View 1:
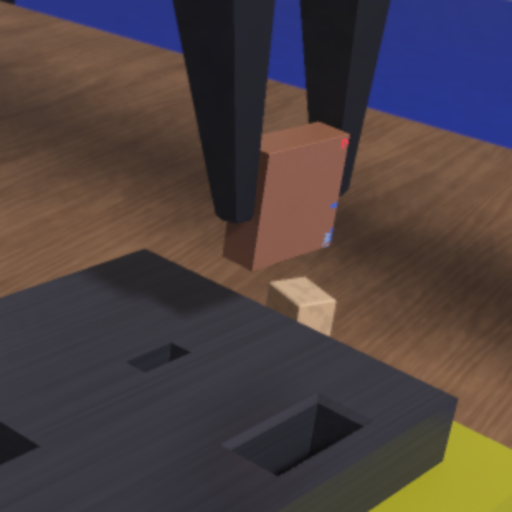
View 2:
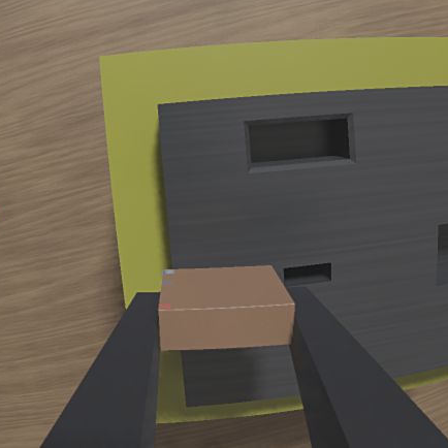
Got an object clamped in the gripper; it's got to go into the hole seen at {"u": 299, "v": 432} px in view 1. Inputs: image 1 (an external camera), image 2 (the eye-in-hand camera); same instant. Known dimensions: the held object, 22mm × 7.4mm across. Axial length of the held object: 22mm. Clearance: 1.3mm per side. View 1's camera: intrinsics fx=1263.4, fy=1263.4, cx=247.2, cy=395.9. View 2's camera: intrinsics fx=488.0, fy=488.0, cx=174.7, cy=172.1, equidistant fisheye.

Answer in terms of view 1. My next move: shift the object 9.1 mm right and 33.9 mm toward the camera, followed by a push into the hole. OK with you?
Not yet. Turn the object 3 deg counterclockwise, as seen from its rear end. Then make that move, and slide it straight in.
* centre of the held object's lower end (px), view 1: (277, 251)
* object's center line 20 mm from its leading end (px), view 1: (293, 148)
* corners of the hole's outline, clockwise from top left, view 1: (230, 444), (319, 397), (364, 420), (277, 471)
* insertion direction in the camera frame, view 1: [-0.13, 0.86, 0.50]
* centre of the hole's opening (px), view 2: (301, 142)
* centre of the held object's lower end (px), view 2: (217, 284)
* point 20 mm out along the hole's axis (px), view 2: (326, 147)
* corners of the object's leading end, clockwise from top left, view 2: (163, 269), (271, 265), (270, 298), (164, 303)
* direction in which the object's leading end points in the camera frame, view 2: [0.01, -0.10, 0.99]
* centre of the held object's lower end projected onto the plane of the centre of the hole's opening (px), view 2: (212, 260)
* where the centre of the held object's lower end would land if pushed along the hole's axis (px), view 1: (264, 333)
